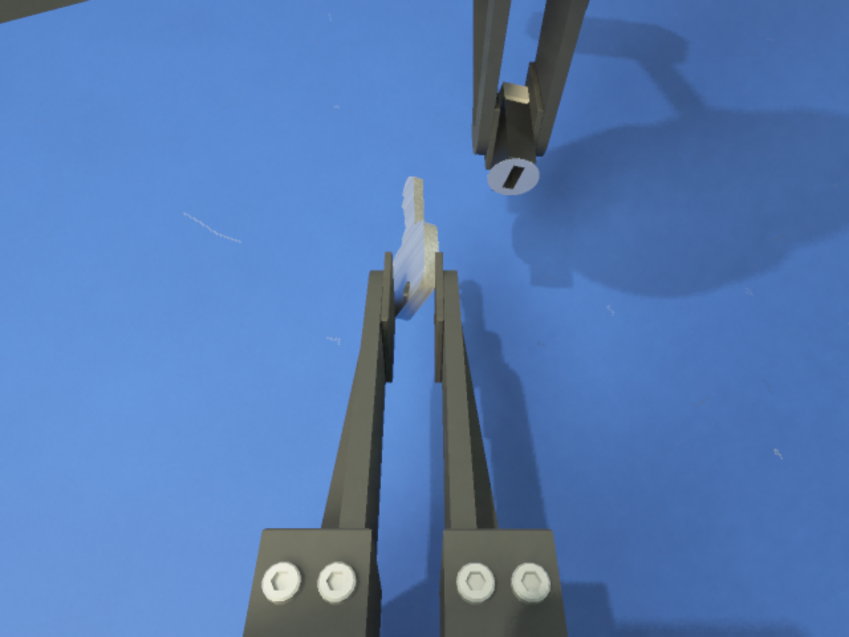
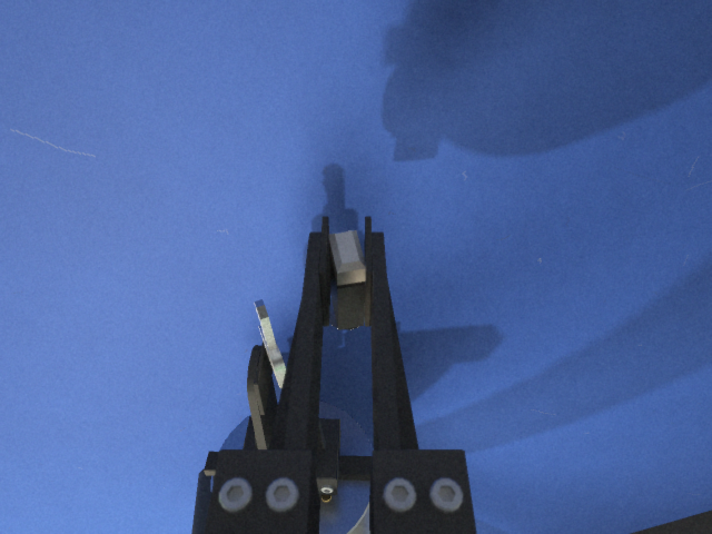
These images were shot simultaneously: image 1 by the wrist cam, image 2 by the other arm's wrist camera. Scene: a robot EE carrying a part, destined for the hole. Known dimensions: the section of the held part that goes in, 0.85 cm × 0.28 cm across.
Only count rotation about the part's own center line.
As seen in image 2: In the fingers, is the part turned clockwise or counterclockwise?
Counterclockwise

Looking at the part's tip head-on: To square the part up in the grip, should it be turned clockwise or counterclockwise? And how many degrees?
Clockwise, 25 degrees

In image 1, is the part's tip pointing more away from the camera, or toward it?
Away
